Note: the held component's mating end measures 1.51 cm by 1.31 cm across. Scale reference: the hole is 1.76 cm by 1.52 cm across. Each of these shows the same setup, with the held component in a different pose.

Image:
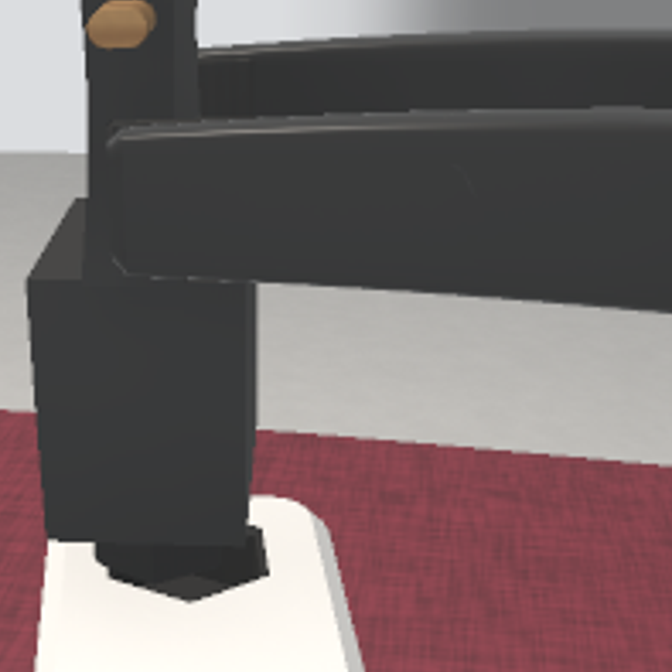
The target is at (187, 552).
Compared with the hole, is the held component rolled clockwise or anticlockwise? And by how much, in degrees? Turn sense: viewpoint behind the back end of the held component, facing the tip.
Clockwise, 7°
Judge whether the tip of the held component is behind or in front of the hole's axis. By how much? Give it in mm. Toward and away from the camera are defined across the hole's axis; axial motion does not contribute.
In front, 0.3 mm
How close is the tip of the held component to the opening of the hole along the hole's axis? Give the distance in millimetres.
0.8 mm

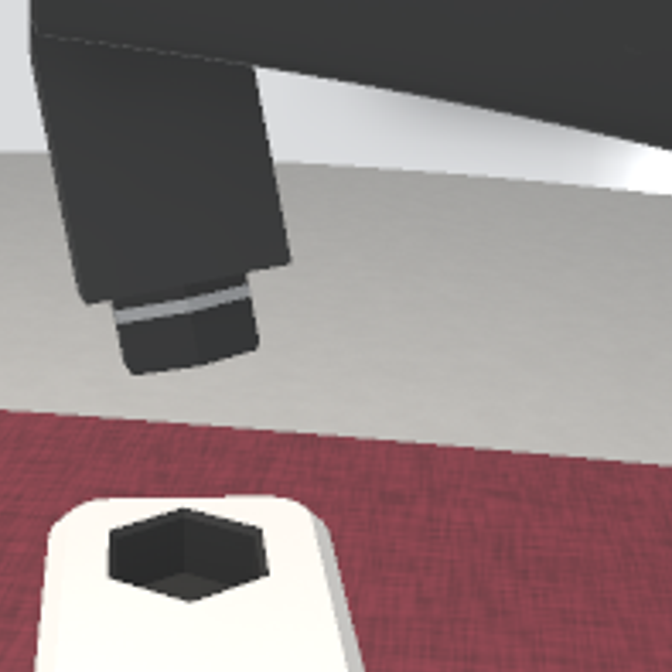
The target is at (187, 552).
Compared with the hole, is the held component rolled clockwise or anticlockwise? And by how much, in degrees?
Anticlockwise, 6°
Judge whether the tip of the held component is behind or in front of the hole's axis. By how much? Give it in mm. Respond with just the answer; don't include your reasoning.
Behind, 2.2 mm
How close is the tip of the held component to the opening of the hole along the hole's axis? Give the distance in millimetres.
21.3 mm

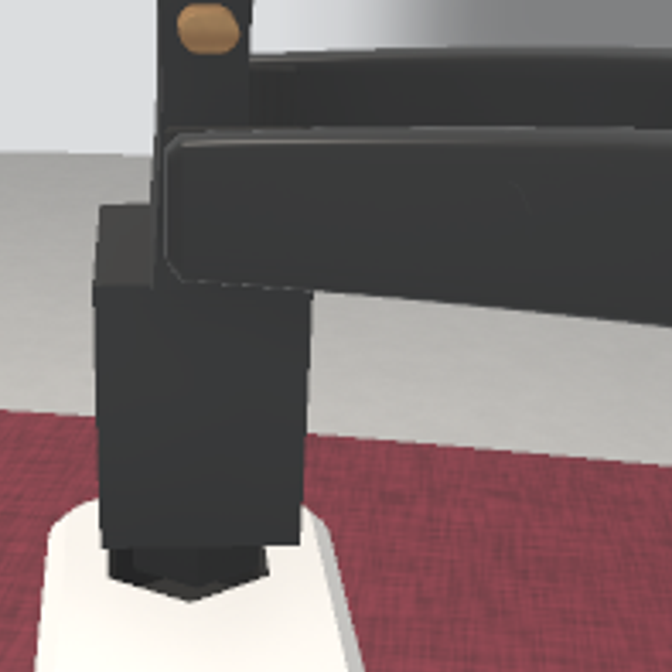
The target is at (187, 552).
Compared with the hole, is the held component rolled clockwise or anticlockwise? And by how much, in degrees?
0°
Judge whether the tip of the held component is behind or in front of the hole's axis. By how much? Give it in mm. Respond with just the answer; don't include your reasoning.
0.0 mm
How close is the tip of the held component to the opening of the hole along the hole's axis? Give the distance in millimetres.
0.2 mm

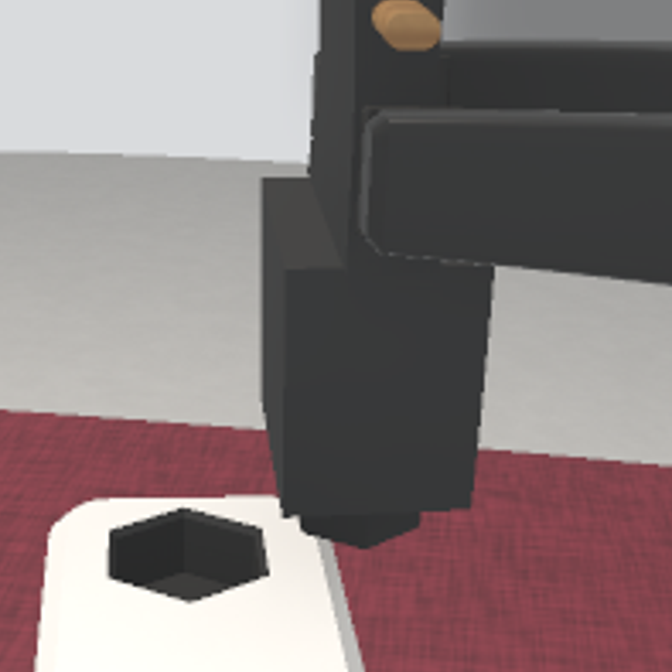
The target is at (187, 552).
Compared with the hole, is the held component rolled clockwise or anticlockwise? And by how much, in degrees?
0°
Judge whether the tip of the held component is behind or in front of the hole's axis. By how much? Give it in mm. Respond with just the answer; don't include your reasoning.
Behind, 7.0 mm
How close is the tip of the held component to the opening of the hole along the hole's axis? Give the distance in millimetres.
1.8 mm

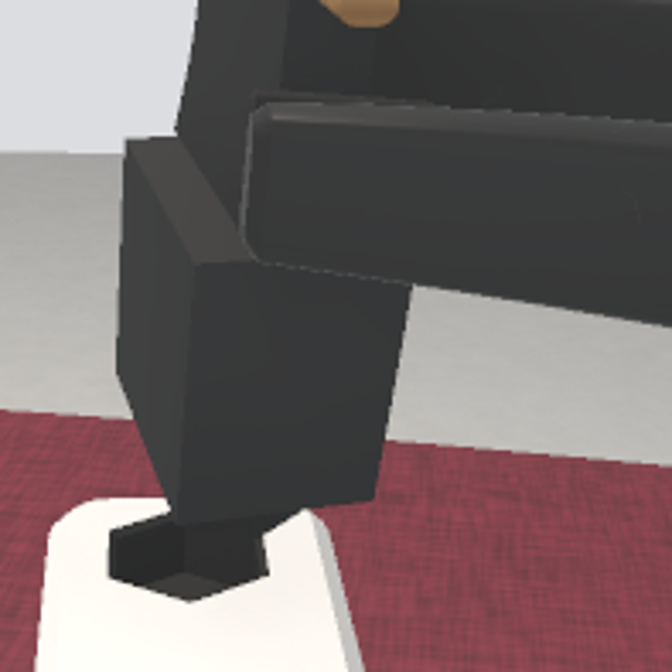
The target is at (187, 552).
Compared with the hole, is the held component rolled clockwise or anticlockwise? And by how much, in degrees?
Anticlockwise, 13°
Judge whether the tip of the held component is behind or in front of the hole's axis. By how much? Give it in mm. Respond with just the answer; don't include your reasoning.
In front, 2.2 mm
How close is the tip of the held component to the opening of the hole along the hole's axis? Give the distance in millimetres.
7.9 mm

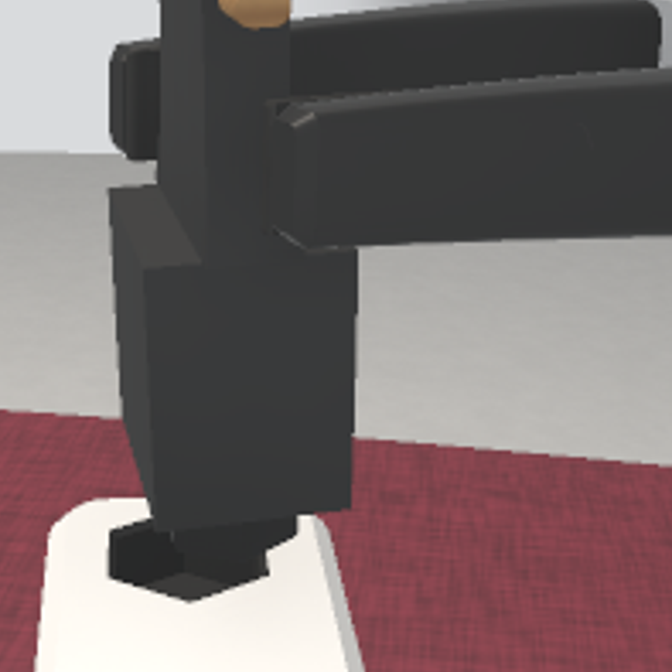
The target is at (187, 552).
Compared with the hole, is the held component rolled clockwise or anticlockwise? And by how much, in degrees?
Anticlockwise, 8°
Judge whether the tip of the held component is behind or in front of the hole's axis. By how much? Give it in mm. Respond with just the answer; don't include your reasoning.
Behind, 1.4 mm
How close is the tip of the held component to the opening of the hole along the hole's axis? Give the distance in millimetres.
2.4 mm

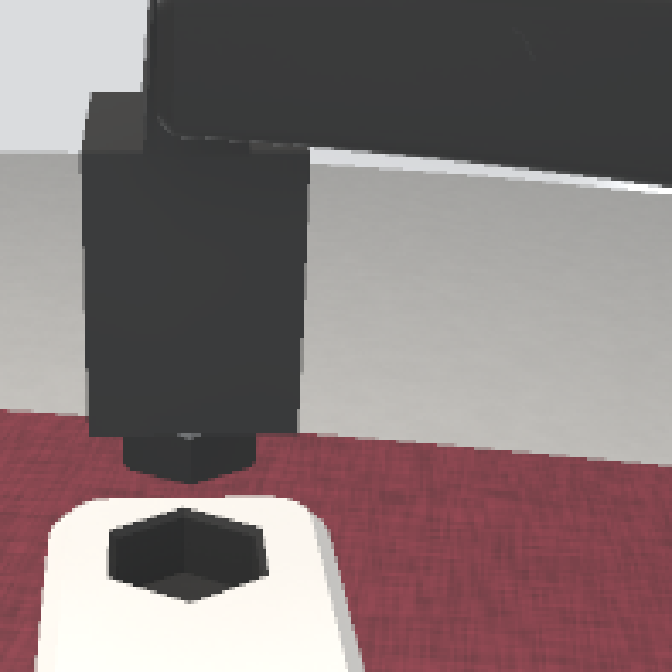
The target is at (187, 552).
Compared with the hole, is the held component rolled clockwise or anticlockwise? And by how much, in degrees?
0°
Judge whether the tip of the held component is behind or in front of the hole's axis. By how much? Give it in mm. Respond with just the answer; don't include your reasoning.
0.0 mm
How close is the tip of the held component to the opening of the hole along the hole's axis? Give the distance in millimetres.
12.0 mm

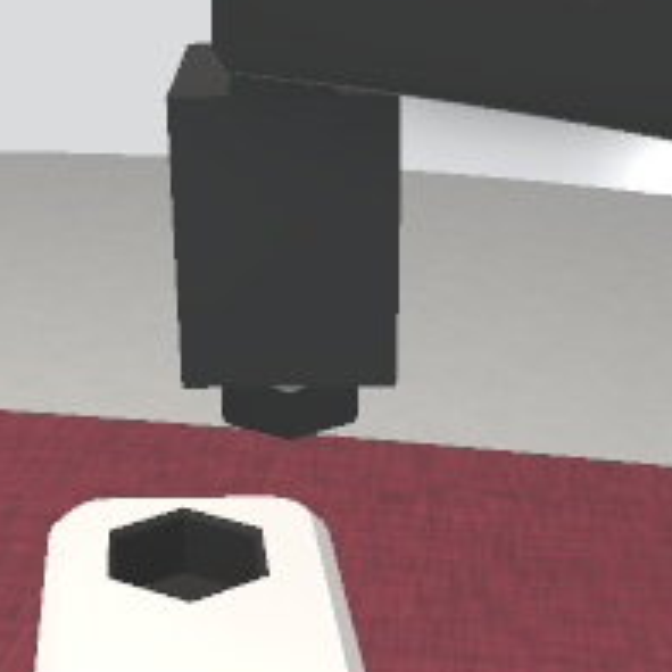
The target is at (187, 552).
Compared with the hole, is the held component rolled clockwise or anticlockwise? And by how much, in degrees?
Clockwise, 6°
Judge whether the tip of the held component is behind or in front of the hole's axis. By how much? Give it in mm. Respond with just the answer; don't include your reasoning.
0.0 mm
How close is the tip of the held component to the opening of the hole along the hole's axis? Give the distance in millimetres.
17.3 mm
